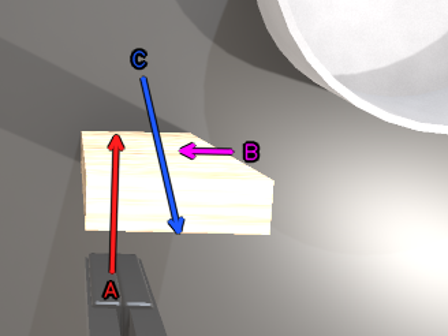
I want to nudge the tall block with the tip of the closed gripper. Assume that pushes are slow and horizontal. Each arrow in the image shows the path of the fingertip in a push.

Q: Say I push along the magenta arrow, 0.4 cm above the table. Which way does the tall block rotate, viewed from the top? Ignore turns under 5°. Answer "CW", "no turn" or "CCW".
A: no turn
